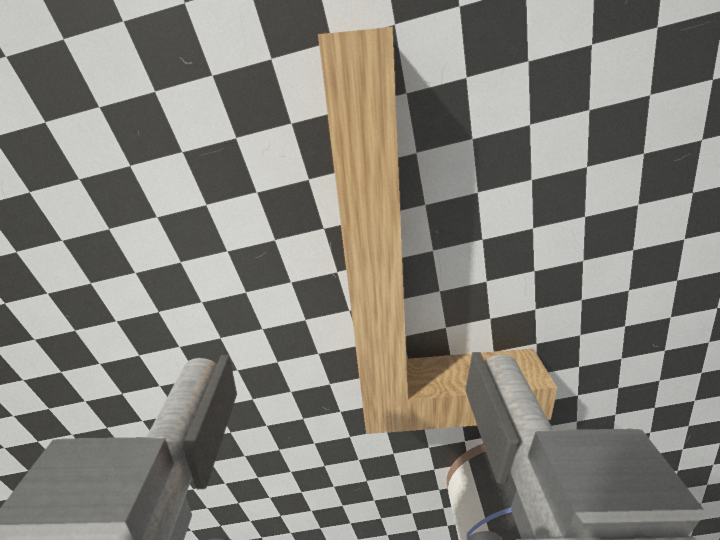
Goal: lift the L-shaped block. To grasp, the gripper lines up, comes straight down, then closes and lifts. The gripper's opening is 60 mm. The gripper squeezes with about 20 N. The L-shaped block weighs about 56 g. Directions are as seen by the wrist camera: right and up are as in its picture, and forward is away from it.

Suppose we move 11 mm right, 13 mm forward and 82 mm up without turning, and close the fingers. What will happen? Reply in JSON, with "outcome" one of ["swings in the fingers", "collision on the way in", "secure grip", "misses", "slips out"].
{"outcome": "secure grip"}
